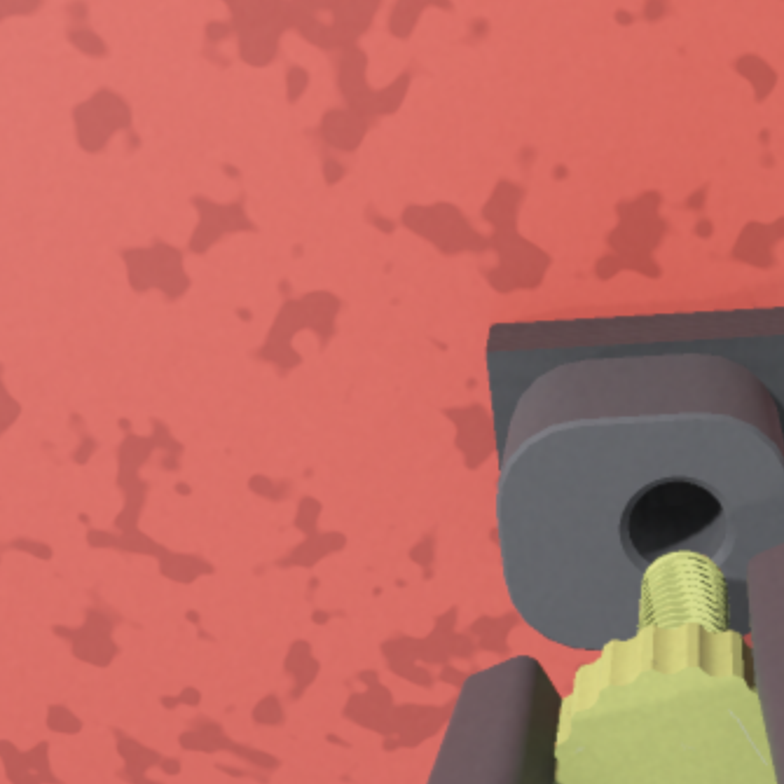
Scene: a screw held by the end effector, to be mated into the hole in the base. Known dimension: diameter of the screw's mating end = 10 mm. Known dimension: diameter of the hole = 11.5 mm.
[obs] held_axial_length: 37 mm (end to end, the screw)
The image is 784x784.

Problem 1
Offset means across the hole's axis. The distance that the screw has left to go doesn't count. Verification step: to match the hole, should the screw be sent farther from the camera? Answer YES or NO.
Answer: NO
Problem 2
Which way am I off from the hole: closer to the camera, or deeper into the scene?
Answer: Deeper into the scene.
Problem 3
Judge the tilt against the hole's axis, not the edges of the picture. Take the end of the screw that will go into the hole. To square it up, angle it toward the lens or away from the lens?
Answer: Away from the lens
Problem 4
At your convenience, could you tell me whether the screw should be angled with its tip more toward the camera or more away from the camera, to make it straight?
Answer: Away
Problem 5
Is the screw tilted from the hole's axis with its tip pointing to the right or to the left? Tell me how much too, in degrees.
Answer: Right, 2 degrees
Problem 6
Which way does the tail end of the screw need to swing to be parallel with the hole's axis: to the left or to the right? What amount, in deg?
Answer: Right, 2 degrees
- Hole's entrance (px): [677, 530]
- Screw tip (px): [684, 588]
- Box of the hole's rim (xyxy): [628, 484, 727, 574]
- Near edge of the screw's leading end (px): [682, 550]
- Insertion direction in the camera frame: [-0.03, -0.46, 0.89]
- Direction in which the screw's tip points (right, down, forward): [0.00, -0.49, 0.87]
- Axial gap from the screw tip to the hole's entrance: 6.8 mm
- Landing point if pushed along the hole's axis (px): [682, 561]
